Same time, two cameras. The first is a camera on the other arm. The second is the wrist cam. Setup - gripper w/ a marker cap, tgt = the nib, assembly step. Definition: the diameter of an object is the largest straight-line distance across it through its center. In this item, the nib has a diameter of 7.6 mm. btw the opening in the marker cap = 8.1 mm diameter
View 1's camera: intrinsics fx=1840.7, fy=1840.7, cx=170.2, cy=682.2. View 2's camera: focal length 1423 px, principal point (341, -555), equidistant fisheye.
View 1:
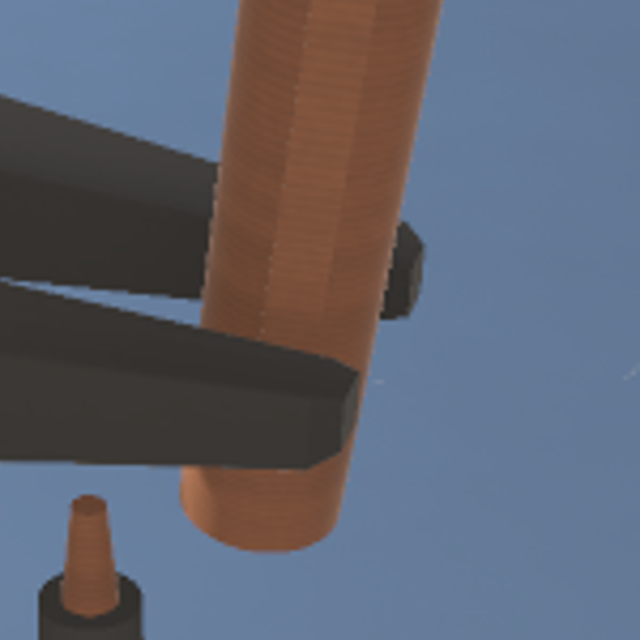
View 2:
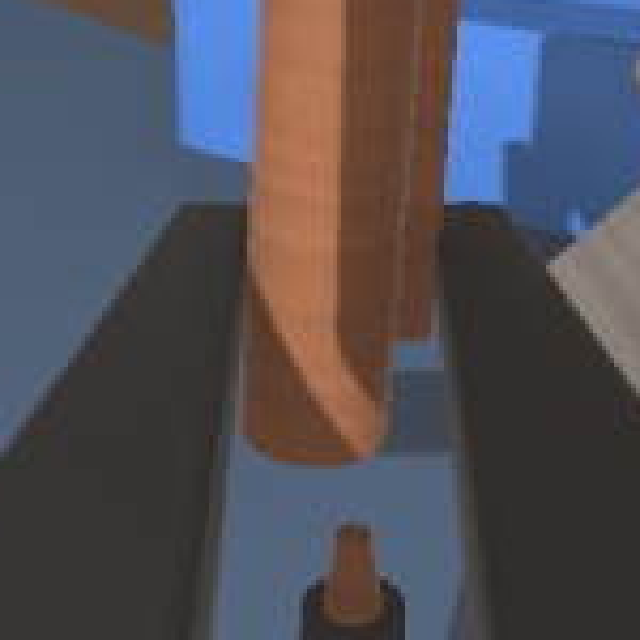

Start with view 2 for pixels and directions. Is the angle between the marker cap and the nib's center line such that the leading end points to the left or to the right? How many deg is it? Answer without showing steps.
Left, 3.4 deg
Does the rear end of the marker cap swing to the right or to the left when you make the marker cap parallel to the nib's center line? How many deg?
Left, 3.4 deg
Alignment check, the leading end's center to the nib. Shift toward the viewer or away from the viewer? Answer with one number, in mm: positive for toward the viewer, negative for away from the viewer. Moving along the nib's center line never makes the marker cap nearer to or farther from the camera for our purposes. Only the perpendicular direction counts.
+10.3
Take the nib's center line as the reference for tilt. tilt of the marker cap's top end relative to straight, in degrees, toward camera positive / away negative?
-5.8°
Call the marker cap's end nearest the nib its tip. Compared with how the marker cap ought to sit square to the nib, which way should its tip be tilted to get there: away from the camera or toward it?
Away from the camera
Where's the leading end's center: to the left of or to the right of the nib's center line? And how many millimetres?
Left, 2.6 mm
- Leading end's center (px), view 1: (259, 503)
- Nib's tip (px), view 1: (88, 505)
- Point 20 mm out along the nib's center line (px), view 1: (84, 204)
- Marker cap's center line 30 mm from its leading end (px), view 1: (333, 42)
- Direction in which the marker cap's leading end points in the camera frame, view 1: [-0.09, 0.71, 0.69]
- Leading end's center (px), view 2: (312, 431)
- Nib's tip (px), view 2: (353, 534)
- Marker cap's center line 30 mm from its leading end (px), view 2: (338, 42)
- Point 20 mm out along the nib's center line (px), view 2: (354, 293)
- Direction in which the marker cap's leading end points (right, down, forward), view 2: [-0.06, 0.99, -0.10]
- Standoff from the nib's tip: 0.7 mm
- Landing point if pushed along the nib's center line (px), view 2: (312, 438)
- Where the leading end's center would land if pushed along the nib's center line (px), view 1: (258, 513)
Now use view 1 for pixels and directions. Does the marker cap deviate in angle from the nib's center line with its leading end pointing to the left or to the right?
Left
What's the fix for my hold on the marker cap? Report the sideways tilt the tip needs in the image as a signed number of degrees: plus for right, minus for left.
4.5°
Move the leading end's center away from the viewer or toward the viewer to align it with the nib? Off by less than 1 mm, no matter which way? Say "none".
none
